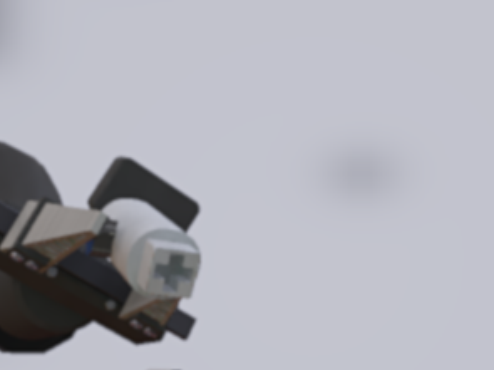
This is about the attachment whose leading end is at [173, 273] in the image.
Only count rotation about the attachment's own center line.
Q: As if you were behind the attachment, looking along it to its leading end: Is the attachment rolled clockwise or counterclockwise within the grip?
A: Clockwise
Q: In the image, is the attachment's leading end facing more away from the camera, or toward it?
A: Toward
